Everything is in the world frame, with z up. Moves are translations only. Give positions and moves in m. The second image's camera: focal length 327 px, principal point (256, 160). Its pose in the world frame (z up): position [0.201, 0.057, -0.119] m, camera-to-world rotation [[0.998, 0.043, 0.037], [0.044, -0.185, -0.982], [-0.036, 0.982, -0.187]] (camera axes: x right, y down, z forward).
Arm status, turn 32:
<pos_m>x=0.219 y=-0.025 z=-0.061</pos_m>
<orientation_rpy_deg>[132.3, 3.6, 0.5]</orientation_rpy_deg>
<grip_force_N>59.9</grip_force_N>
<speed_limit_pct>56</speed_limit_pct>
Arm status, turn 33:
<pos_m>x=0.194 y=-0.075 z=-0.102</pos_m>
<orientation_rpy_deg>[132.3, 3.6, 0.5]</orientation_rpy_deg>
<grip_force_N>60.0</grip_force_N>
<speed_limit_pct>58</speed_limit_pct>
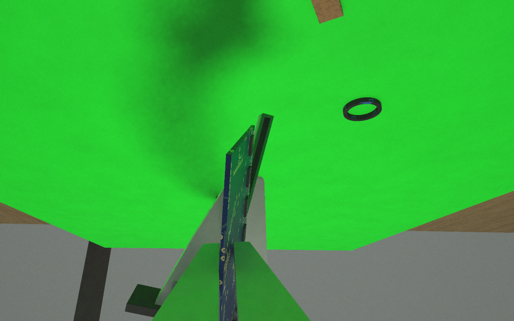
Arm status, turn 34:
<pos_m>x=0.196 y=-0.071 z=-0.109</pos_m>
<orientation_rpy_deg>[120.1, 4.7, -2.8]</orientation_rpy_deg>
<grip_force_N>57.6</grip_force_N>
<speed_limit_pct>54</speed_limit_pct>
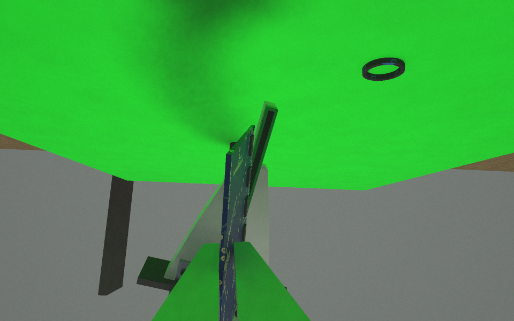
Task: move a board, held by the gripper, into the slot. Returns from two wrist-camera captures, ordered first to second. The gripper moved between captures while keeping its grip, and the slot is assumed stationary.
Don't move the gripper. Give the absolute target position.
x=0.196 y=-0.071 z=-0.109
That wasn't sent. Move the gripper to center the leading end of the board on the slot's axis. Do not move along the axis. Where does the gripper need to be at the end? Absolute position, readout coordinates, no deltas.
x=0.197 y=-0.069 z=-0.113
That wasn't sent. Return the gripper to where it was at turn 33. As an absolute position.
x=0.194 y=-0.075 z=-0.102
